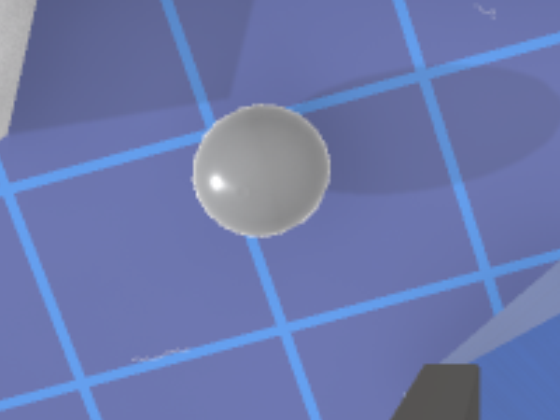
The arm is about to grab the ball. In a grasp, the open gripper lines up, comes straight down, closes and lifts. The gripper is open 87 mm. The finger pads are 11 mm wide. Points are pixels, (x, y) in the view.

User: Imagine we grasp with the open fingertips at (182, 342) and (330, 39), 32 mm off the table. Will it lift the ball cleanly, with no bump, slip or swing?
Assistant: No.
